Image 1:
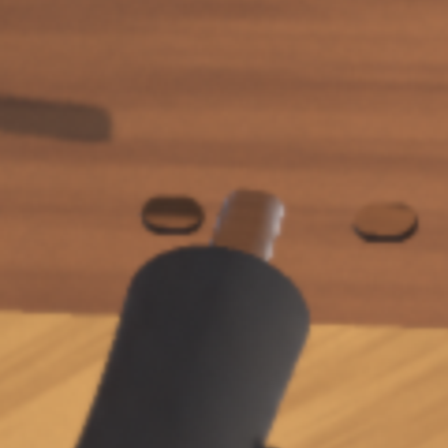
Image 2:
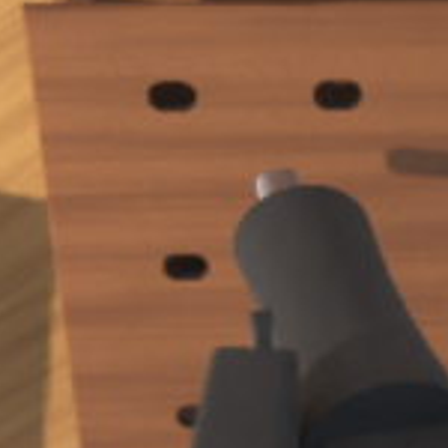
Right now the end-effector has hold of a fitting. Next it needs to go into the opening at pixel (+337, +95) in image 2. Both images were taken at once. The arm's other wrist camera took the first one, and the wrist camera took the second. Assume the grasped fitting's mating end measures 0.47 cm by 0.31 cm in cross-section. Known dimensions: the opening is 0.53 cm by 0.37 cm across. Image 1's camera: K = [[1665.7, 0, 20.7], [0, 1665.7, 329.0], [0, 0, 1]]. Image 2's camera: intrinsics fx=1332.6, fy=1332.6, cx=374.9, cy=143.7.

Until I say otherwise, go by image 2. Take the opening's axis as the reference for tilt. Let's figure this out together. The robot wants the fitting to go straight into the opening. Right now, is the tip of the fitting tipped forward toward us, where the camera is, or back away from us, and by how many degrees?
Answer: Back away from us, 7 degrees.
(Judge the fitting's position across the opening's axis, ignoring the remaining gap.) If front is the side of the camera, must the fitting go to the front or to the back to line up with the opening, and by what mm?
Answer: To the front, 6.0 mm.
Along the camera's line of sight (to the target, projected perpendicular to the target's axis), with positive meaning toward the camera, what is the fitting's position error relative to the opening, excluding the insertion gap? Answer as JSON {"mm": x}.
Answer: {"mm": -6.0}
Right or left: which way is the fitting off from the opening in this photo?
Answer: It's off to the left.
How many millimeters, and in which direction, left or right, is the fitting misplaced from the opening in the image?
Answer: 5.7 mm, left
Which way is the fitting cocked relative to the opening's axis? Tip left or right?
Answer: Left
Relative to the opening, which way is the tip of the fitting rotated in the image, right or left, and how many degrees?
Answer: Left, 11 degrees
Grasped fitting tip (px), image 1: (254, 206)
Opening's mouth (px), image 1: (172, 215)
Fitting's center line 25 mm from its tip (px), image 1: (184, 404)
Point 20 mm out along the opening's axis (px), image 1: (170, 337)
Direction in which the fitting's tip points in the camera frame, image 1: [0.29, -0.57, 0.77]
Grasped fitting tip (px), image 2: (278, 182)
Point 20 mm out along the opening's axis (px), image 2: (336, 186)
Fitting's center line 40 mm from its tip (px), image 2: (363, 382)
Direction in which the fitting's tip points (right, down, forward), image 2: [-0.23, -0.35, 0.91]
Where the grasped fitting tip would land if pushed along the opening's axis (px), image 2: (282, 142)
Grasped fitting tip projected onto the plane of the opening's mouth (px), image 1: (250, 157)
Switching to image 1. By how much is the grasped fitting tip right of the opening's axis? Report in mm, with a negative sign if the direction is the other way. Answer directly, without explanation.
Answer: 6.5
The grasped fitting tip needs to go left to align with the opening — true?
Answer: Yes
